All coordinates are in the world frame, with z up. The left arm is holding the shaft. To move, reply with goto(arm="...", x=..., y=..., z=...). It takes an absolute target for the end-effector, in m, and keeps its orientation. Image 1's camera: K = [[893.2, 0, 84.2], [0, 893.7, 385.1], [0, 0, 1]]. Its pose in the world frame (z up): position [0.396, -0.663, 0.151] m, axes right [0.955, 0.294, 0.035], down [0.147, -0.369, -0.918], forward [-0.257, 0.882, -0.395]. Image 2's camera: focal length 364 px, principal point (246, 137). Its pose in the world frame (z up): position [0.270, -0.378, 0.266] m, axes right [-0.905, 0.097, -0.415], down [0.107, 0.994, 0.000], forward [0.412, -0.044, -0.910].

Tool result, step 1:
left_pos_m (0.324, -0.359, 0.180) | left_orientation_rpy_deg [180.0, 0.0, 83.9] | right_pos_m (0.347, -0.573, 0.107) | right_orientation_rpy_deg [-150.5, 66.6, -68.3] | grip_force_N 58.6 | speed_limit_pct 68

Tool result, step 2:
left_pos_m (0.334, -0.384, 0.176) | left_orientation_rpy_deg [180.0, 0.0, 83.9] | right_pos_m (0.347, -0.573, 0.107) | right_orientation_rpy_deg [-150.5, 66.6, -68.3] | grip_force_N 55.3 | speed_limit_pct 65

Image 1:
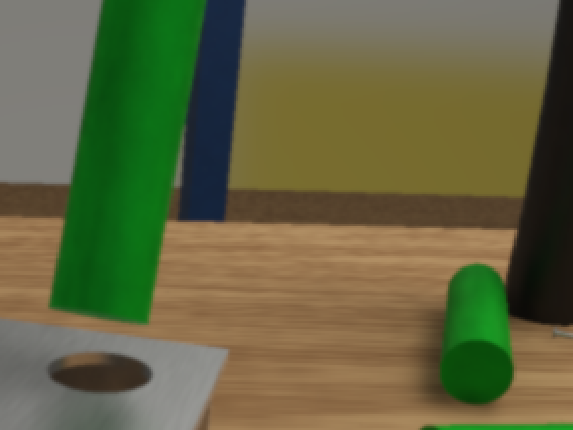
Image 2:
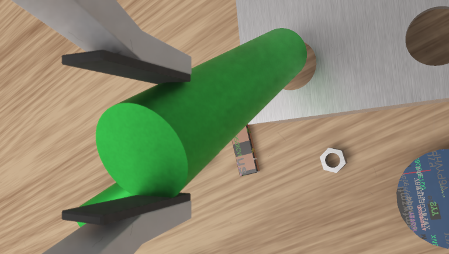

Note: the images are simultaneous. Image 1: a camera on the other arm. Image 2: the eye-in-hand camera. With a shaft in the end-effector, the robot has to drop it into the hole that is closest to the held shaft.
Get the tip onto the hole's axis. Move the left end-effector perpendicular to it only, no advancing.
goto(arm="left", x=0.334, y=-0.381, z=0.176)
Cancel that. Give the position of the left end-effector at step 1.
(0.324, -0.359, 0.180)
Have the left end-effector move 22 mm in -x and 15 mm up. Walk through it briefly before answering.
Now at (0.334, -0.384, 0.176)
Move by (-0.022, 0.000, 0.015)
x: 0.334 - 0.022 = 0.312
y: -0.384 + 0.000 = -0.384
z: 0.176 + 0.015 = 0.191
So: goto(arm="left", x=0.312, y=-0.384, z=0.191)
